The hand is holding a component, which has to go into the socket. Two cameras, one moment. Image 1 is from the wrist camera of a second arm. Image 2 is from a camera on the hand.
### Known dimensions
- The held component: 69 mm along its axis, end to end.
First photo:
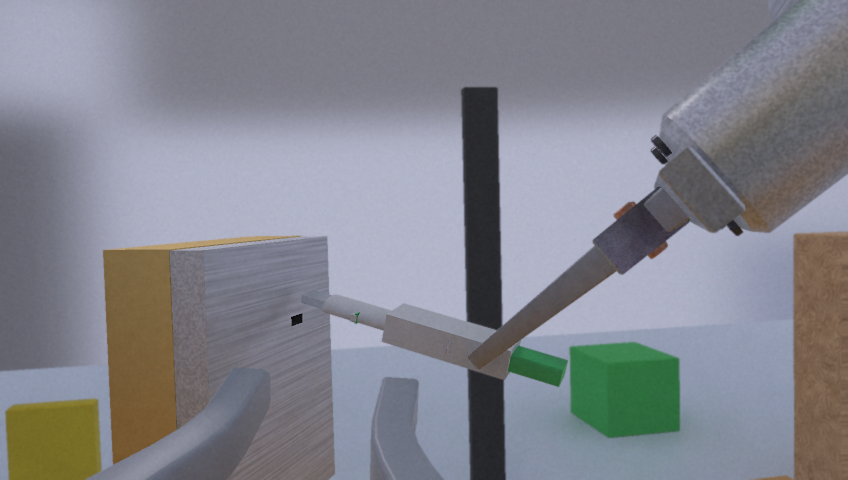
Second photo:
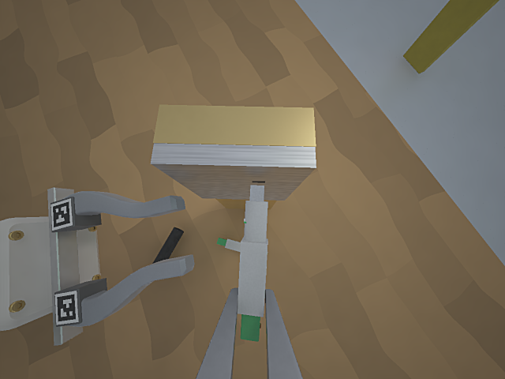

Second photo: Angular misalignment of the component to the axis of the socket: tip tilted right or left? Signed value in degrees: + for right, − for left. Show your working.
Tip at (257, 185)
50 mm back along its center line: (252, 295)
If it were straight, that would be at (254, 311)
The difference has a component of 3.4 px left
At about 2.39 px/mm, that's 3.4 / 2.39 = 1.4 mm
Its back end leans asin(1.4 / 50) = 2° that way, so its tip points right
Answer: 2
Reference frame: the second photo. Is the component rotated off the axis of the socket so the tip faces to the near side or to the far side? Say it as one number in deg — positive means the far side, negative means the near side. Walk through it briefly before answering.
If it were straight, the component would be seen about 75° from end-on
It's seen about 90° from end-on
Its back end leans 90 - 75 = 15° to the far side, so its tip points to the near side
Answer: -15
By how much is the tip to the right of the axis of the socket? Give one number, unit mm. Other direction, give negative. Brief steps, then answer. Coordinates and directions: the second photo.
Tip at (257, 185), socket at (258, 181)
Gap along the axis ≈ 3.5 mm
Pushed straight in, it lands at (257, 178)
Its miss has a component of 0.9 px left
Scale that way ≈ 2.13 px/mm
Offset = 0.9 / 2.13 = 0.4 mm
Answer: -0.4
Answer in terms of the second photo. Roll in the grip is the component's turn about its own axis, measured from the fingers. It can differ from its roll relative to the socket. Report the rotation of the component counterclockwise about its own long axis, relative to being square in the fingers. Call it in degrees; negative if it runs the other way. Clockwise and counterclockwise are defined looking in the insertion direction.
6
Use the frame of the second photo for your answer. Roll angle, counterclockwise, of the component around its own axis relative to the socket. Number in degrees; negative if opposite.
6
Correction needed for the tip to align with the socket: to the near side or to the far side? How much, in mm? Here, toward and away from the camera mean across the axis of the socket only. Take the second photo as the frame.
6.4 mm to the far side
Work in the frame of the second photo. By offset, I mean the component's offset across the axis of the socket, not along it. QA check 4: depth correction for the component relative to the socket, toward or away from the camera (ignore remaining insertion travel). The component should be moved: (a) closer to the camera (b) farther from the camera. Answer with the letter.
b
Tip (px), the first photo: (307, 296)
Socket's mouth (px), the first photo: (297, 319)
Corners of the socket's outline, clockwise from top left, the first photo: (291, 316), (302, 313), (302, 322), (291, 326)
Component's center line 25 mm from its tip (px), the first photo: (393, 322)
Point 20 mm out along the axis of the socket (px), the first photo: (367, 321)
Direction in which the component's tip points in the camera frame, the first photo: [-0.92, -0.24, 0.30]
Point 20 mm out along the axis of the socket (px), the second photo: (257, 223)
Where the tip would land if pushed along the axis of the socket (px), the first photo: (295, 295)
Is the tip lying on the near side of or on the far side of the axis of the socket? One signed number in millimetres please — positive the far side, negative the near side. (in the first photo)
-1.5
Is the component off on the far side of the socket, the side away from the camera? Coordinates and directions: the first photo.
No
